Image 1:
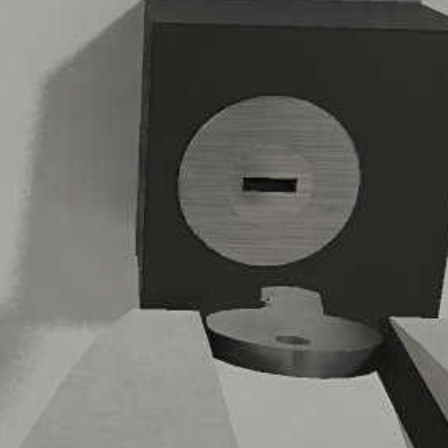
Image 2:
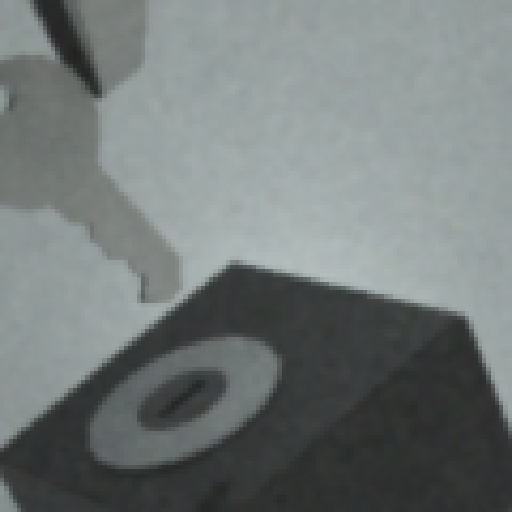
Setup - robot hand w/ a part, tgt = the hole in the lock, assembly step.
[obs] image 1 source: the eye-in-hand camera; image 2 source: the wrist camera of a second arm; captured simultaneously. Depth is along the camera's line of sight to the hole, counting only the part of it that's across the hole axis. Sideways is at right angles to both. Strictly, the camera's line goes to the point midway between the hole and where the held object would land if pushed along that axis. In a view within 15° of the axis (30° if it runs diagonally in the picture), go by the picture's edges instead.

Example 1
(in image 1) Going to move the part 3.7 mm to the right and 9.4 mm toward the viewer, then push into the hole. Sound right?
No. Tilt the part's tail end 3° to the right and 19° away from the viewer, pivoting on its tip. Then make that move, and slide it straight in.
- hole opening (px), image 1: (269, 184)
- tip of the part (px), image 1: (288, 293)
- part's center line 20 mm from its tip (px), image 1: (290, 321)
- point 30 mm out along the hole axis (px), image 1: (304, 261)
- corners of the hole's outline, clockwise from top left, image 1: (243, 177), (297, 178), (296, 192), (242, 191)
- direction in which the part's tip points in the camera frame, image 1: [0.19, -0.01, 0.98]
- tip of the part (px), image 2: (173, 296)
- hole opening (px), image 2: (181, 399)
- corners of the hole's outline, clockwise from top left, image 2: (154, 416), (199, 379), (209, 382), (164, 419)
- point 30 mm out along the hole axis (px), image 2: (99, 224)
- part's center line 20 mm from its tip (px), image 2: (77, 189)
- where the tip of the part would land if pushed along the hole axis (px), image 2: (226, 409)
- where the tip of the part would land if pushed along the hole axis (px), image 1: (268, 240)

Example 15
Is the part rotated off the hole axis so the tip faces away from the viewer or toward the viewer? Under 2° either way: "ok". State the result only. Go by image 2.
toward

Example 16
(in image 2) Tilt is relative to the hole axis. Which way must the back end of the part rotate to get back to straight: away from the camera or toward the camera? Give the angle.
Toward the camera, 10°
